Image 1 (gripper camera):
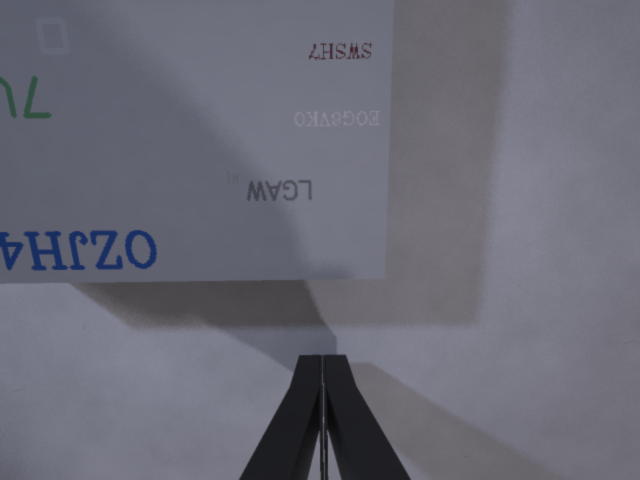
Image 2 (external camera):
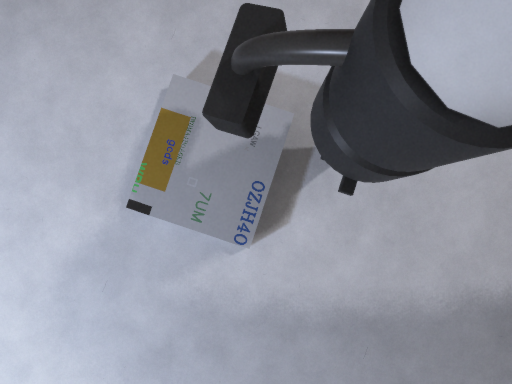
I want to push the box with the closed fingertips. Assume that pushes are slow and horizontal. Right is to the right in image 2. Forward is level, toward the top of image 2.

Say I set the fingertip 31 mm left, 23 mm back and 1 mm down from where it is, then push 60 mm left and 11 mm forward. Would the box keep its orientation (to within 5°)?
Yes
